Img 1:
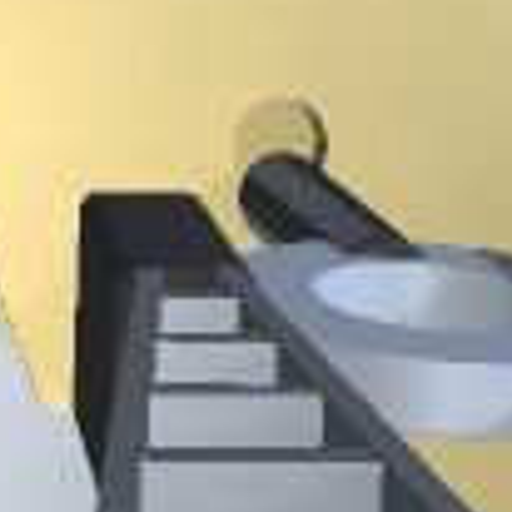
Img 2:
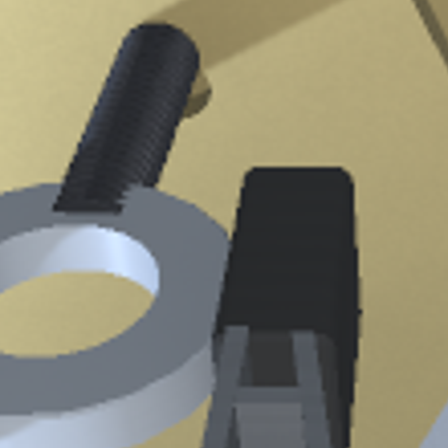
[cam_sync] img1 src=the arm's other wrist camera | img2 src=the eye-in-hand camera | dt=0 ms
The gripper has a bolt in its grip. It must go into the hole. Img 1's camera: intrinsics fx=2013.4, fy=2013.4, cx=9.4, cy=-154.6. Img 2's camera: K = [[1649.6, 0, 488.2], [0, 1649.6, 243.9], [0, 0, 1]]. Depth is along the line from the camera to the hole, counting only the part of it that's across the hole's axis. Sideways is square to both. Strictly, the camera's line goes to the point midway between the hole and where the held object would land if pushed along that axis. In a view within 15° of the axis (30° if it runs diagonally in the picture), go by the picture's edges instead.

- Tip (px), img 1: [281, 195]
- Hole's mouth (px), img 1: [280, 146]
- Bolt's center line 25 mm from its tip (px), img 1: [369, 275]
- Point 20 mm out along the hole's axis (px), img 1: [349, 182]
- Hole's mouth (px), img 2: [168, 86]
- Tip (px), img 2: [161, 54]
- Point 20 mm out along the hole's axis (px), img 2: [125, 221]
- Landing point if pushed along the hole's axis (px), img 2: [162, 52]
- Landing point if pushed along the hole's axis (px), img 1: [280, 194]
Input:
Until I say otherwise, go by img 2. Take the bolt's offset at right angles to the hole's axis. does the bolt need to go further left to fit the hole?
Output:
no
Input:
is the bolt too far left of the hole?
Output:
yes
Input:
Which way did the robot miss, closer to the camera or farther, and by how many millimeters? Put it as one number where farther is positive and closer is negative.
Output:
-3.9 mm
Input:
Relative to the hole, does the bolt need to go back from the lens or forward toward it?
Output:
Back from the lens, 3.9 mm.
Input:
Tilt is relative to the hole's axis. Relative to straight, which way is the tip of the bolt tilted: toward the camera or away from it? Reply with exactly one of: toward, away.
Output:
away
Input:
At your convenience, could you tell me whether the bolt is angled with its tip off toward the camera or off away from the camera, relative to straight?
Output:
Away
